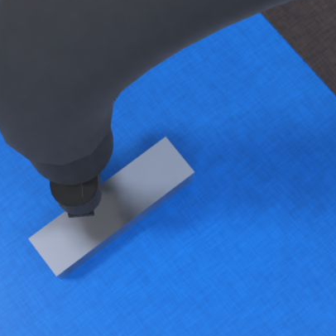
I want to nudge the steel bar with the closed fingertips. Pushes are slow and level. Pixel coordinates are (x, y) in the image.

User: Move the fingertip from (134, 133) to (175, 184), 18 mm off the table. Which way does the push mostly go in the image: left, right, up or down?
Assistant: down

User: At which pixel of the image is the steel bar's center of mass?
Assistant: (113, 208)

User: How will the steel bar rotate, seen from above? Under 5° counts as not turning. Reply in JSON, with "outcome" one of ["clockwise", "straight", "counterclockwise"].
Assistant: {"outcome": "clockwise"}
